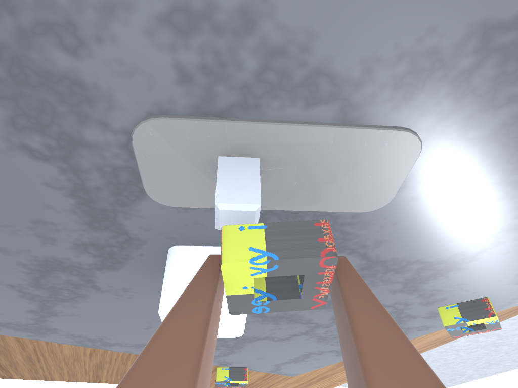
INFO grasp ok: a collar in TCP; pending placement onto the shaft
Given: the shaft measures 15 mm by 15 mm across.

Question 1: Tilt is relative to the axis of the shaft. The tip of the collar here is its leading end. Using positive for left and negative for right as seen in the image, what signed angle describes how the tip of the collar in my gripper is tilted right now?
2°
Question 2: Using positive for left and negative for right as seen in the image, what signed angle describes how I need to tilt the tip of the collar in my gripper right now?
-2°
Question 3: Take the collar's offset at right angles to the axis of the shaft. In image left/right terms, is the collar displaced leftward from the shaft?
No
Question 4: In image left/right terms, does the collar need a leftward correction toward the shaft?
Yes
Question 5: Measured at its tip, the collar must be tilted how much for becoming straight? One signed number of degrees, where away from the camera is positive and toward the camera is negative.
-4°
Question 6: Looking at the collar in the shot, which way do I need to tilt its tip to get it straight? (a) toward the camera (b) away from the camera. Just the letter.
a
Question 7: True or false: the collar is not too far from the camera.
False
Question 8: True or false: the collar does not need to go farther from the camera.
True
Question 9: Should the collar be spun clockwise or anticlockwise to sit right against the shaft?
clockwise
